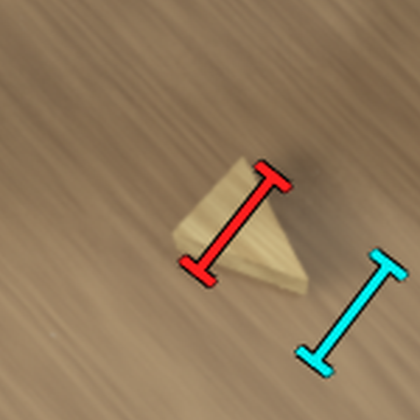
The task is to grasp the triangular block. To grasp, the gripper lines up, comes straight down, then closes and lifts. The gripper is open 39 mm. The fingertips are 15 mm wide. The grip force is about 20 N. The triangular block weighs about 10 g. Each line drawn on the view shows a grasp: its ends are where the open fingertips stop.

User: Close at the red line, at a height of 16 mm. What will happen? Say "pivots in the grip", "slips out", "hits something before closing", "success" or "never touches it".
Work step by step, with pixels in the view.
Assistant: Open fingertips: [197, 271] and [273, 176]
Way in: clear.
The fingers overlap it by 8 mm from their tips.
Width at the pads: 29 mm
Once gripped, the pads press on it about 20° from head-on.
Weight: about 10 g
Center of mass: [241, 231], 3 mm horizontally from the middle of where it's gripped
The pads can hold that.
Answer: success
